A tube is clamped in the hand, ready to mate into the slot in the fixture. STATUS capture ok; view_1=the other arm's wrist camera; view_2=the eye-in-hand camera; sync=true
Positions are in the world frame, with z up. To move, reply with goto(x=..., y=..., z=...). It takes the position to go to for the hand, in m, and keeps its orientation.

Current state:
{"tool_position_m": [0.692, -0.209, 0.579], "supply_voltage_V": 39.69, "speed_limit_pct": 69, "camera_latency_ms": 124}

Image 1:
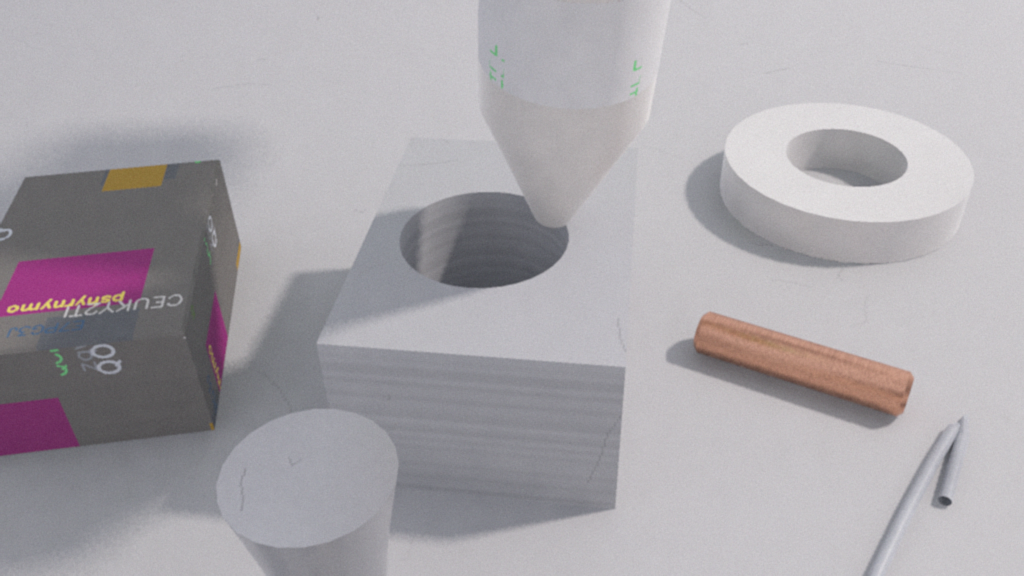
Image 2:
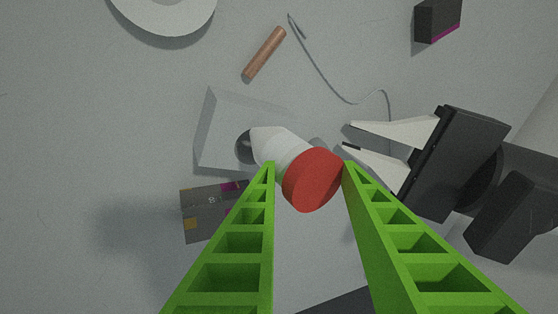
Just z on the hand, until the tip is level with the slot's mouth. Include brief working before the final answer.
Now at [0.692, -0.209, 0.579]
Move by [0.000, 0.000, -0.002]
x: 0.692 + 0.000 = 0.692
y: -0.209 + 0.000 = -0.209
z: 0.579 - 0.002 = 0.577
Final answer: goto(x=0.692, y=-0.209, z=0.577)
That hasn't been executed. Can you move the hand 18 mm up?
goto(x=0.692, y=-0.209, z=0.597)
